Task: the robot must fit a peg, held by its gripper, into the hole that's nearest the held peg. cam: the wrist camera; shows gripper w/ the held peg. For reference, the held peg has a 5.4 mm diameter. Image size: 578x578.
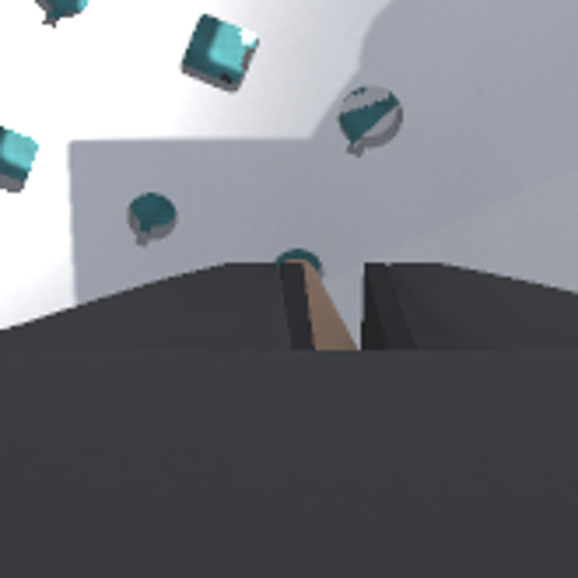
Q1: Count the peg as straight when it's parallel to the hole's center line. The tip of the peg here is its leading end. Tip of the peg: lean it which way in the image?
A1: Right

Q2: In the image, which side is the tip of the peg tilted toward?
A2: Left
